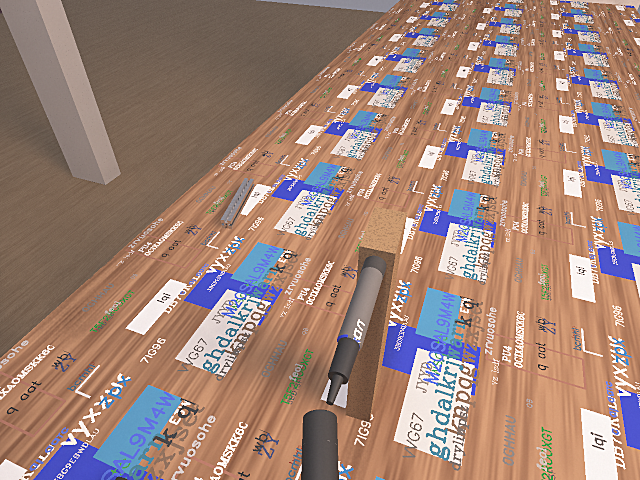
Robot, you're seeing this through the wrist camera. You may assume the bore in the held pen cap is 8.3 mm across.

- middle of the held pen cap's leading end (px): (319, 417)
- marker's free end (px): (329, 403)
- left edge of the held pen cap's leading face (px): (303, 416)
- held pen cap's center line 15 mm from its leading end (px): (319, 469)
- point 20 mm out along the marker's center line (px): (308, 468)
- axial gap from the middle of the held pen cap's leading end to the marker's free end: 4 mm
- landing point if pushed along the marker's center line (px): (323, 406)
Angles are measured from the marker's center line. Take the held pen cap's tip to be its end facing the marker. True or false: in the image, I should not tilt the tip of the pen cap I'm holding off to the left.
True
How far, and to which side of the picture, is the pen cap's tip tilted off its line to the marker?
17.9° to the left
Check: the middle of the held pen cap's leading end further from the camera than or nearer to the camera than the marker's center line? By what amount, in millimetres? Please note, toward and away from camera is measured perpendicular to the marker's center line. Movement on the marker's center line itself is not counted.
further, 3 mm
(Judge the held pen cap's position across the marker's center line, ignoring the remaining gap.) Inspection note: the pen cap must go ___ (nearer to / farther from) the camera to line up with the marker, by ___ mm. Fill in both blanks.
Nearer to, 3 mm
